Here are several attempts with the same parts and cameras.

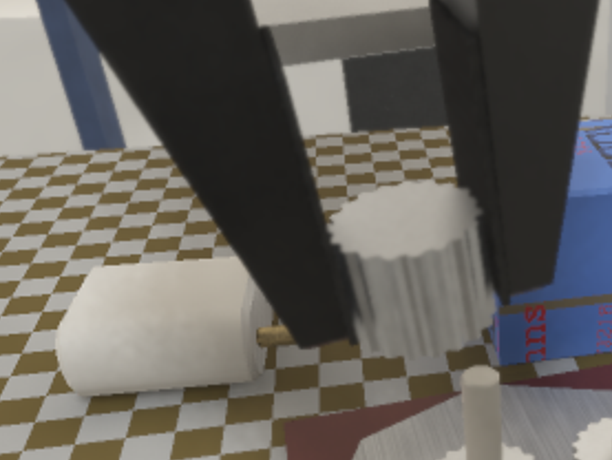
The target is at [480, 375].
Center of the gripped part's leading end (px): [425, 315]
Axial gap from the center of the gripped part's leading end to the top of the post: 11.9 mm

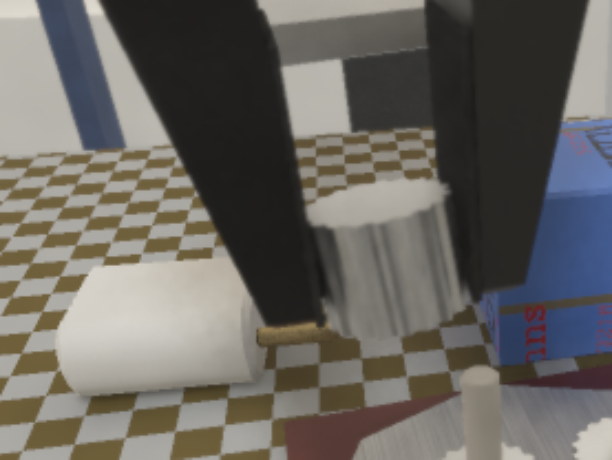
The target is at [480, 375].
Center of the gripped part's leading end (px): [399, 307]
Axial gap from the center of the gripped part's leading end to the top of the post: 12.4 mm

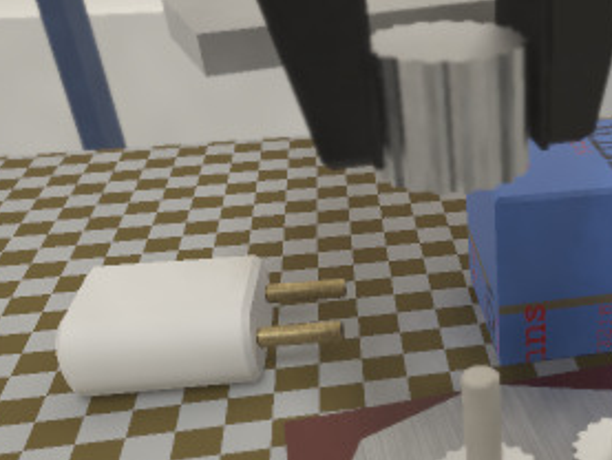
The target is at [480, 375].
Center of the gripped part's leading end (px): [452, 164]
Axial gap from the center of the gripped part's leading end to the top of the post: 29.8 mm

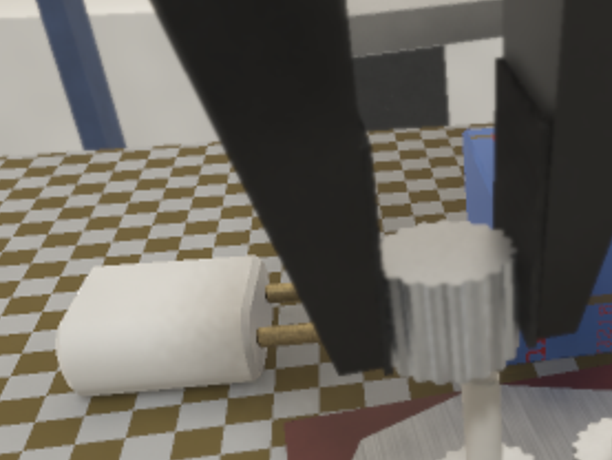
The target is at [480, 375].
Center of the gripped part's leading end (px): [451, 345]
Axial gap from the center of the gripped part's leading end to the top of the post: 5.6 mm

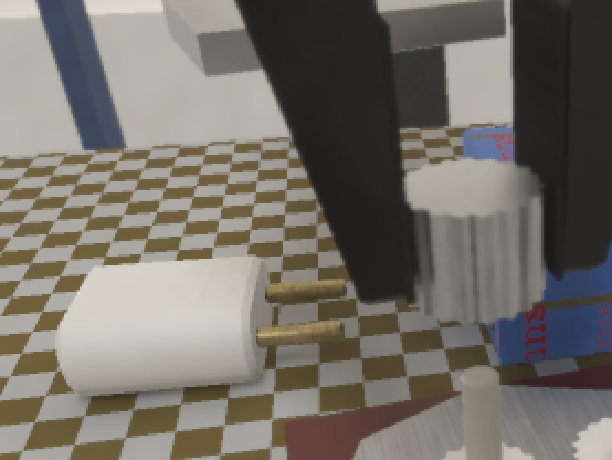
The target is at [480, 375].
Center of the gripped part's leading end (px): [475, 288]
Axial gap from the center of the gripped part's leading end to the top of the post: 13.4 mm

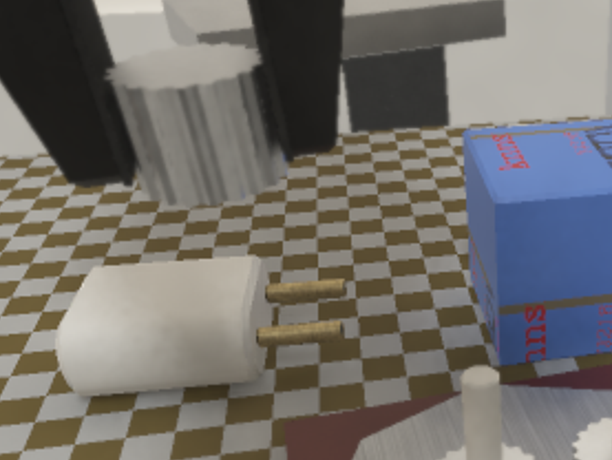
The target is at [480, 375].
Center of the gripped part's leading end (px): [216, 176]
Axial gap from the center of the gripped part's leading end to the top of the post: 25.2 mm

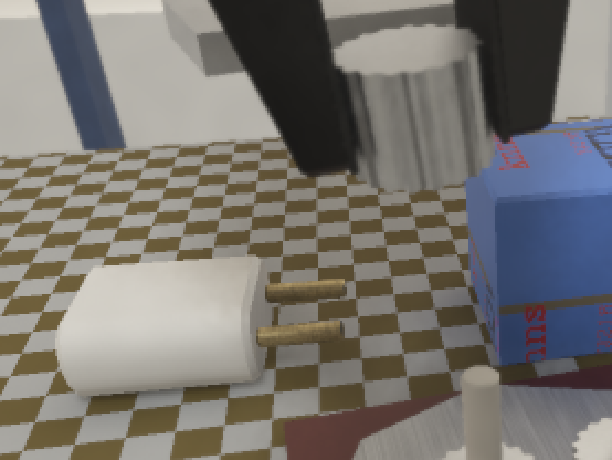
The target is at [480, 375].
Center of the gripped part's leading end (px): [425, 160]
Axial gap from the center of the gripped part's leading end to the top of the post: 27.3 mm
